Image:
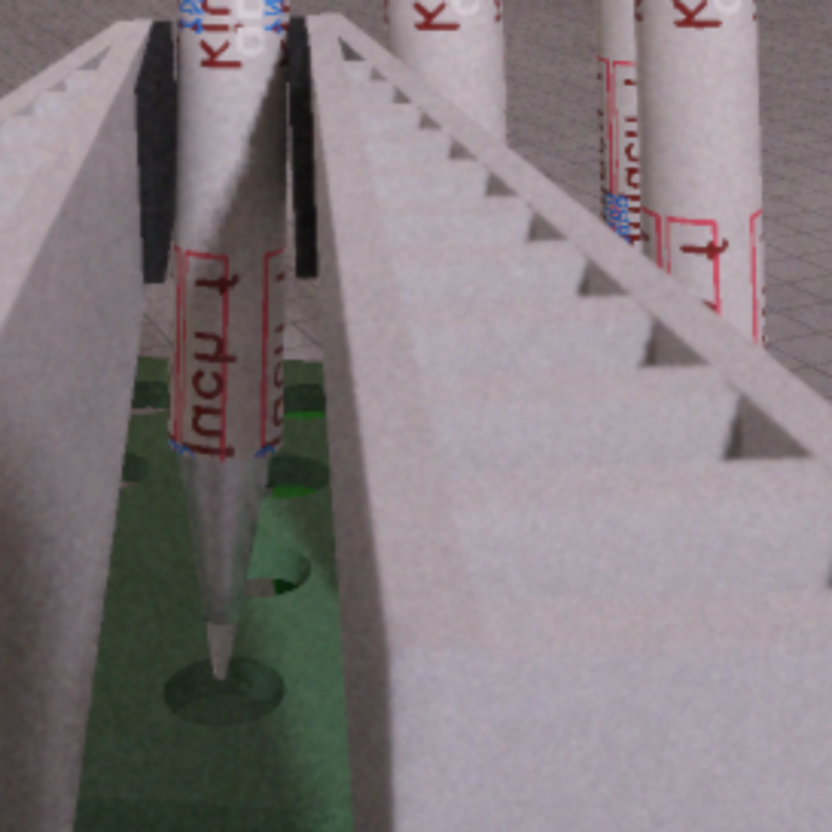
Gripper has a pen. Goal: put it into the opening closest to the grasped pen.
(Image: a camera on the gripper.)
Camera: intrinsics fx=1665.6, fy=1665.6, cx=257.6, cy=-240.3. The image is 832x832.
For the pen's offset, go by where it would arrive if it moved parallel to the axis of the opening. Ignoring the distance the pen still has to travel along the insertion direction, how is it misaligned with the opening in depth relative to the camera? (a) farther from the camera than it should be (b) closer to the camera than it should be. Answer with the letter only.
b
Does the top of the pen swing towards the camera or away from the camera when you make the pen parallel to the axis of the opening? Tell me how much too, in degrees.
towards, 4.9°
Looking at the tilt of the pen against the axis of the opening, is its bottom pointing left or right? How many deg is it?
left, 3.3°
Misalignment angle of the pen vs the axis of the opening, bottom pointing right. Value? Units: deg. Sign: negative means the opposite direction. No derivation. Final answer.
-3.3
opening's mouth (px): x=224, y=690
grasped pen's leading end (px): x=220, y=676
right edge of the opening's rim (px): x=285, y=686
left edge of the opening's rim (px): x=163, y=693
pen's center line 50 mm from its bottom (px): x=231, y=135
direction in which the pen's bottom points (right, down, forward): [-0.02, 1.00, -0.07]
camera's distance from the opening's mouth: 18.3 cm
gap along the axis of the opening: 3.3 mm
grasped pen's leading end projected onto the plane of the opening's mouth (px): x=221, y=711
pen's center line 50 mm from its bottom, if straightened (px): x=201, y=145
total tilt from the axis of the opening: 5.9°
